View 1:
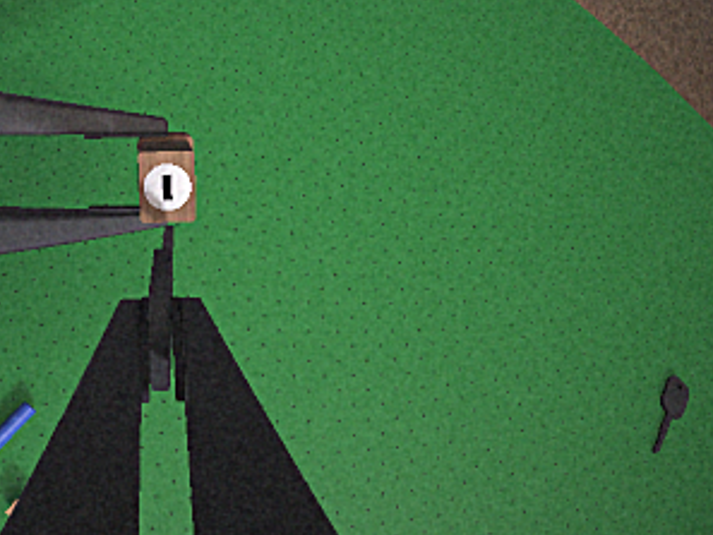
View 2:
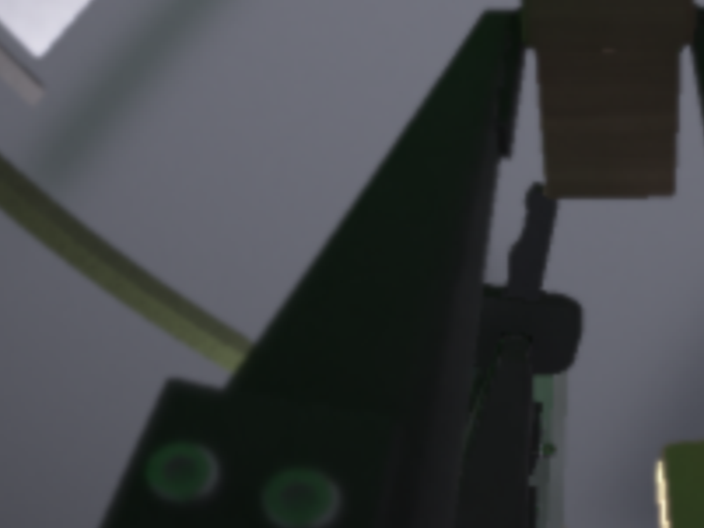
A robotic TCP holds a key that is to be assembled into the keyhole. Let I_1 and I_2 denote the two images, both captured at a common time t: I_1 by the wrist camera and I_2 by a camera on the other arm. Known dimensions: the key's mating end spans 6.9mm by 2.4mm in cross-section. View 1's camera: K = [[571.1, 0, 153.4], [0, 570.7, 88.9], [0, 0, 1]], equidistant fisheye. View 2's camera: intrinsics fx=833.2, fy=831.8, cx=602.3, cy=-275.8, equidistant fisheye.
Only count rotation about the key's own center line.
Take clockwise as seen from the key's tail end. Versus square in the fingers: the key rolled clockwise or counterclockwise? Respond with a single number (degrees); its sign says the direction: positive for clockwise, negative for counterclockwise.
0.0

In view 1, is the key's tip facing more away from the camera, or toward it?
Away
